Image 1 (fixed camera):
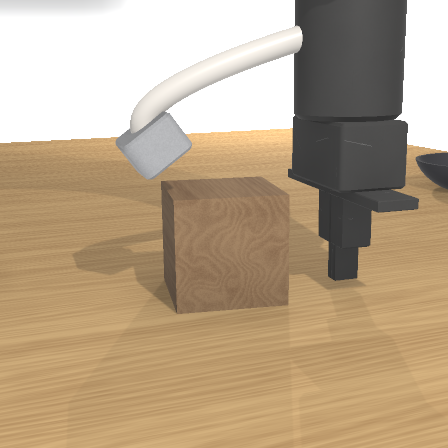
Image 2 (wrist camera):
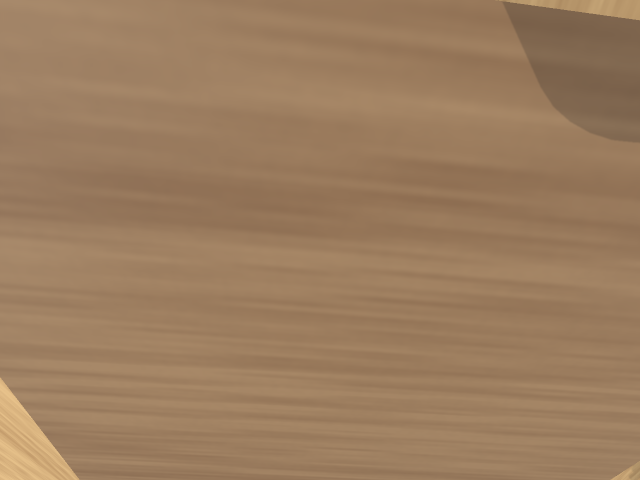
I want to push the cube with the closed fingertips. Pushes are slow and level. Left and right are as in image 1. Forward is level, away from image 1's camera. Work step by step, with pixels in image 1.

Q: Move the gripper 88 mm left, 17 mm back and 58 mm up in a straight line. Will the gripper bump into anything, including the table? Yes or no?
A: Path of the gripper's tip: [342, 277] to [194, 189]
Height above the table: 6 mm to 64 mm
After 37 mm, a finger hits the cube at [270, 197].
Answer: Yes
